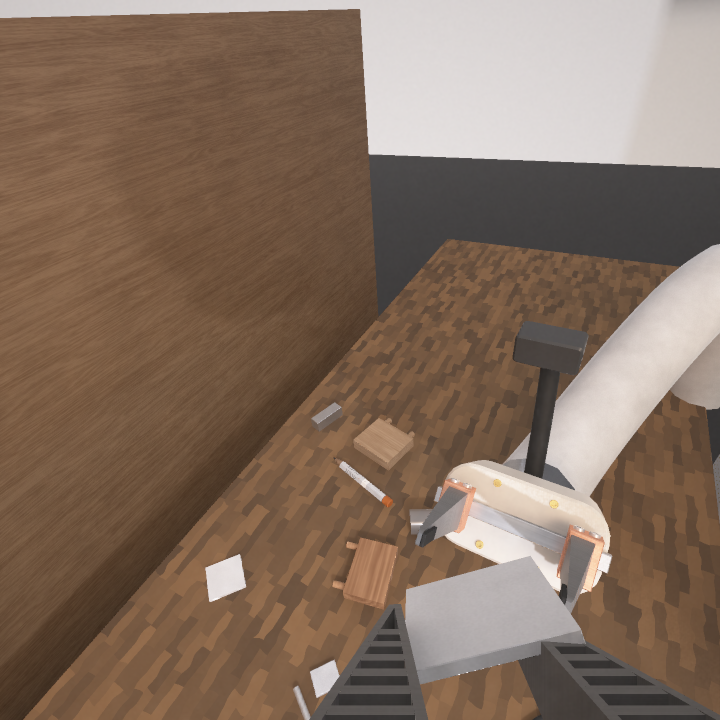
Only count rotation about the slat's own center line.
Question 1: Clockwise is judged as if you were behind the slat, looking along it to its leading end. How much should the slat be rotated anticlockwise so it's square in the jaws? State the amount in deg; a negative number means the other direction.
-18

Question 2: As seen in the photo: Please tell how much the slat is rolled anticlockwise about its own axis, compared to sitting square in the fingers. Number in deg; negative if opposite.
18
